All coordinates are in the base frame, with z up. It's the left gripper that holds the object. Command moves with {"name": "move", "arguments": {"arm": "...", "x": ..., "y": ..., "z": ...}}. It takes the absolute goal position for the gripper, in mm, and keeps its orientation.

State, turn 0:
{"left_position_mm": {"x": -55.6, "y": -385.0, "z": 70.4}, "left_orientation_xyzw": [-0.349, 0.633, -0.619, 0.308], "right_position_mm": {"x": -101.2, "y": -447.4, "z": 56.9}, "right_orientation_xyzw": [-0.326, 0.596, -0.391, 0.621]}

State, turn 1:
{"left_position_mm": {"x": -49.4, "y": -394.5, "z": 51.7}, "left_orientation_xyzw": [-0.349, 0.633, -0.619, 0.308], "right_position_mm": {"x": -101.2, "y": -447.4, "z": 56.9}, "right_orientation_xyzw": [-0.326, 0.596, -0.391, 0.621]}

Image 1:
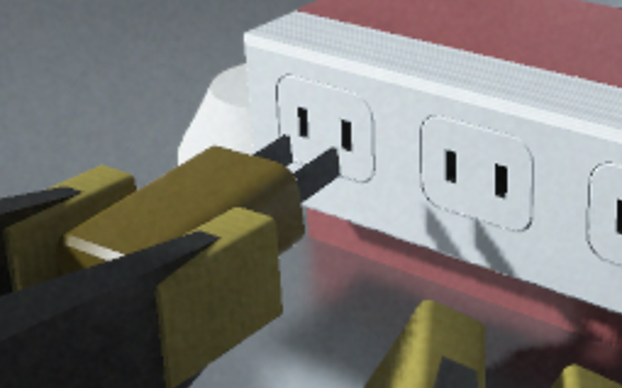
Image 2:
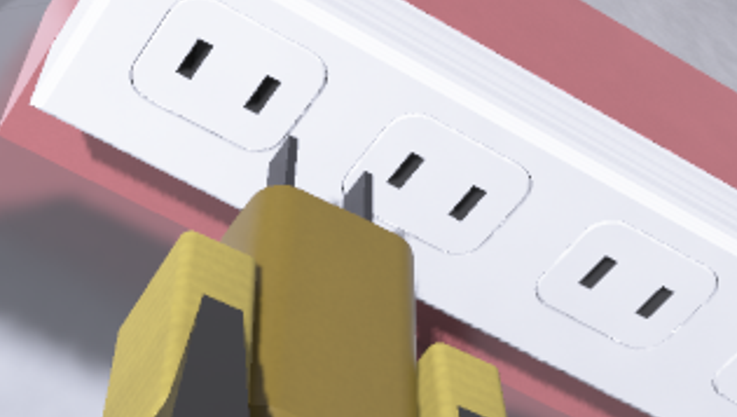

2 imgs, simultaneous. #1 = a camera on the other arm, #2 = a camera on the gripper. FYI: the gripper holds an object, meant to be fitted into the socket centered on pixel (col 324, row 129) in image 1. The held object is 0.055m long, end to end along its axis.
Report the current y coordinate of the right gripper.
-447.4 mm
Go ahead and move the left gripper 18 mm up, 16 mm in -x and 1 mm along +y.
{"name": "move", "arguments": {"arm": "left", "x": -65.4, "y": -393.5, "z": 69.7}}
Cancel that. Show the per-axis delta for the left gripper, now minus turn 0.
{"x": 6.2, "y": -9.5, "z": -18.7}
